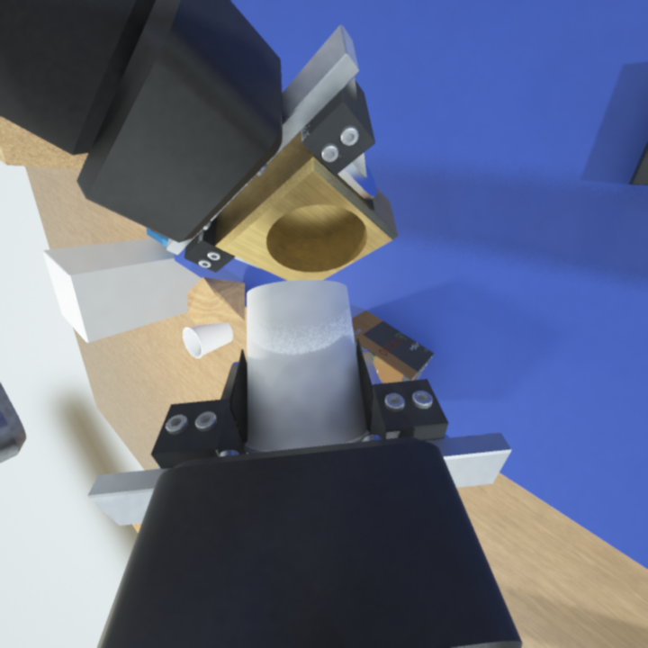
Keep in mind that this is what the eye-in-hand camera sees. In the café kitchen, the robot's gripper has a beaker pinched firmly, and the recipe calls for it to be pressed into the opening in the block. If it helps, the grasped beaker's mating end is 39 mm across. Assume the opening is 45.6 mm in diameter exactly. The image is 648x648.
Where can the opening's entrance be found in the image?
(317, 243)

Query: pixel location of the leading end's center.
(297, 292)

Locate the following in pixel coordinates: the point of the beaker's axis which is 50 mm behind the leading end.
(307, 422)

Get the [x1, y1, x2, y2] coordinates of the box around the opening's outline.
[266, 205, 367, 272]

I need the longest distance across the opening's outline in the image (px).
101 px

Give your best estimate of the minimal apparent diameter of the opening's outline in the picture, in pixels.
67 px

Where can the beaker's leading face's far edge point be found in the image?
(300, 301)

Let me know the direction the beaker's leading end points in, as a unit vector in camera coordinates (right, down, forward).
[-0.08, -0.99, 0.11]

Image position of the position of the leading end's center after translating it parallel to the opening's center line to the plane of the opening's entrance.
(293, 236)

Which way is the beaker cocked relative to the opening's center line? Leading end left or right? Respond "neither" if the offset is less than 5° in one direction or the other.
neither

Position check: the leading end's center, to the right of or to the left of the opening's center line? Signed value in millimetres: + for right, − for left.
-10.1

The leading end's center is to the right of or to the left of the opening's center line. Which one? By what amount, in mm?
left, 10.1 mm

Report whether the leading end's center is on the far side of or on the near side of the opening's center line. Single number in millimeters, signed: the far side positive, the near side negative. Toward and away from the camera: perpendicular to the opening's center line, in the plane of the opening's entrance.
-6.1

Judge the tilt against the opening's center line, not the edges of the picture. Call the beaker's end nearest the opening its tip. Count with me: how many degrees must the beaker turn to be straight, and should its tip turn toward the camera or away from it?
18 degrees, away from the camera.

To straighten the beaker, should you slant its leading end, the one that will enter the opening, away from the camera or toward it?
away
